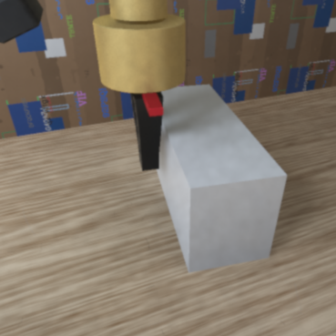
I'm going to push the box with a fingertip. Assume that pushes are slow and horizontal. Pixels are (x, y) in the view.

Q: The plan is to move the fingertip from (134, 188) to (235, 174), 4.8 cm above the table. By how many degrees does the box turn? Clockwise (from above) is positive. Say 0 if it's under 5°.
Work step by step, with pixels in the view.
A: In the view, it goes mostly right.
The center of mass is at (200, 162).
The push's line passes below the center of mass.
Pushing right, below the center of mass, turns it counterclockwise.
Answer: -29
